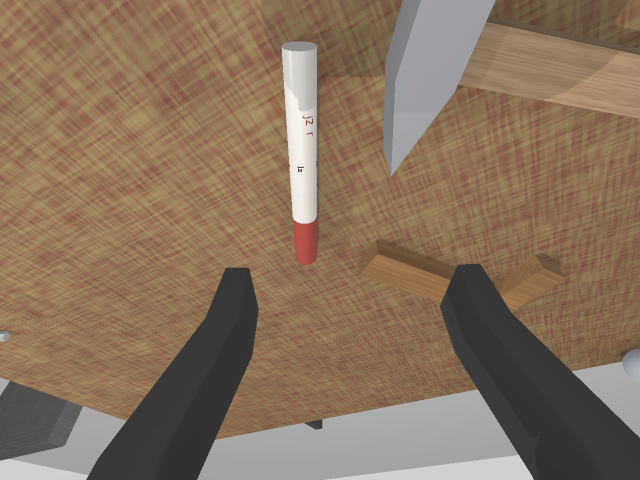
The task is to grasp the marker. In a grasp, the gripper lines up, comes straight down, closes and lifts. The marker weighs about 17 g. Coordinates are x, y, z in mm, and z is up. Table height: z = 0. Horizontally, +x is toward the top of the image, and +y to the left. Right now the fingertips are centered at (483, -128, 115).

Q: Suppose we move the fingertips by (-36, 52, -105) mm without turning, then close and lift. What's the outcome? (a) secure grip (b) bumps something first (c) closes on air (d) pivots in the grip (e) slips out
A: b

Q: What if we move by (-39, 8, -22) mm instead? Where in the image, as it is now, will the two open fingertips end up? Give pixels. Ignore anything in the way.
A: (256, 303) and (391, 301)

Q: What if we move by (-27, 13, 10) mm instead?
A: (223, 361) and (396, 359)

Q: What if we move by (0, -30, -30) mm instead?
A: (347, 223) and (505, 221)

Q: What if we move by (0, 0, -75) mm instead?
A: (274, 159) and (401, 158)

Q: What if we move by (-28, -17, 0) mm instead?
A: (311, 337) and (473, 334)

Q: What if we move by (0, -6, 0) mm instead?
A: (273, 290) and (466, 287)

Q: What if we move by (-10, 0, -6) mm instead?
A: (261, 294) and (434, 291)

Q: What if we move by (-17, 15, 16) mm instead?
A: (205, 368) and (398, 364)
